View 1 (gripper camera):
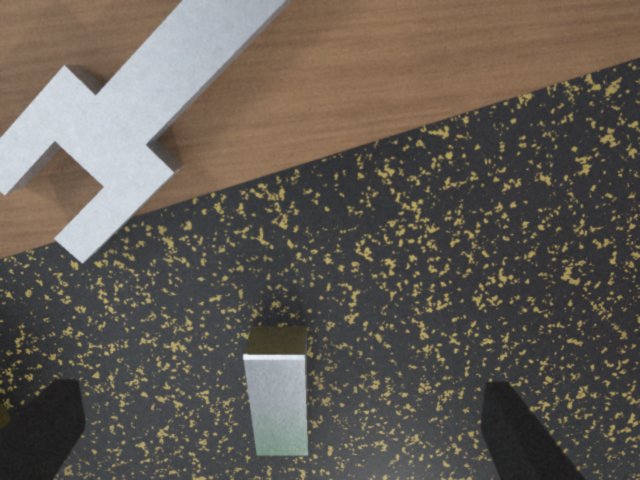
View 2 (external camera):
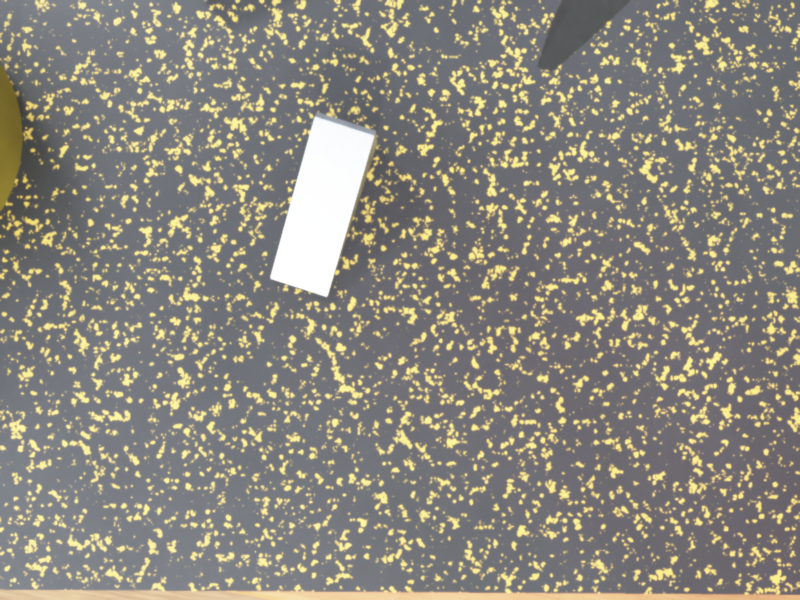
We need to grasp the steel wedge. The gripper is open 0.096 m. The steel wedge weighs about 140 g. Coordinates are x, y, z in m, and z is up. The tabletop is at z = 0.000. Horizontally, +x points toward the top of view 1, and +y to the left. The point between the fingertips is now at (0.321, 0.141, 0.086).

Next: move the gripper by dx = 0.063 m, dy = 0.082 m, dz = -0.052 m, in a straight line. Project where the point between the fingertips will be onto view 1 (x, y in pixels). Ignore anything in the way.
(12, 112)

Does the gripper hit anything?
No.
